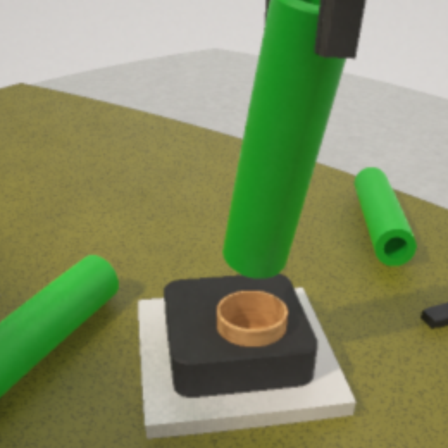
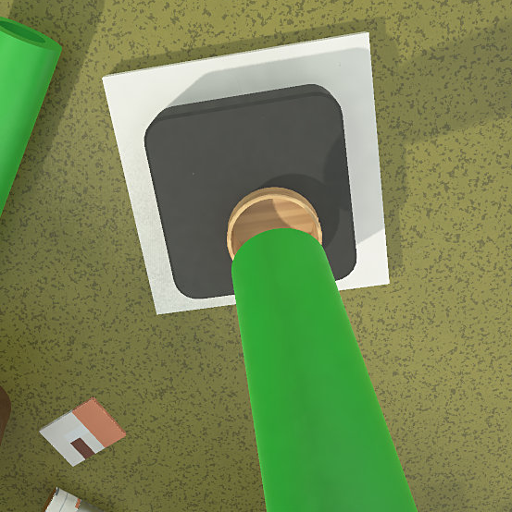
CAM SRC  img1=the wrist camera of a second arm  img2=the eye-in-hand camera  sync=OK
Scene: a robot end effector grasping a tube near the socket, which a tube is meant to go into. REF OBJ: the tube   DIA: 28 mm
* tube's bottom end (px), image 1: (255, 254)
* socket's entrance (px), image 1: (252, 309)
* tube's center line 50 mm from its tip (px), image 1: (277, 159)
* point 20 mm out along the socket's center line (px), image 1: (253, 271)
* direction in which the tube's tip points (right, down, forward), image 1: [-0.18, 0.61, 0.77]
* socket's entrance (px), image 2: (274, 240)
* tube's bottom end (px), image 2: (279, 267)
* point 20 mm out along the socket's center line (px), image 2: (276, 263)
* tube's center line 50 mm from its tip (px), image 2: (313, 403)
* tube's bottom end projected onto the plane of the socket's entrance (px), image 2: (275, 234)
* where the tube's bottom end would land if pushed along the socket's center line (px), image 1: (252, 307)
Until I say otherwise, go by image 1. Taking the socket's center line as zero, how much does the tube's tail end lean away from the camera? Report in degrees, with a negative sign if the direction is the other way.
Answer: -14
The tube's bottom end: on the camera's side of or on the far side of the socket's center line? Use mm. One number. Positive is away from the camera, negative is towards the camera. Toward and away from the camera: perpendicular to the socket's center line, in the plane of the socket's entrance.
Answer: 2.1
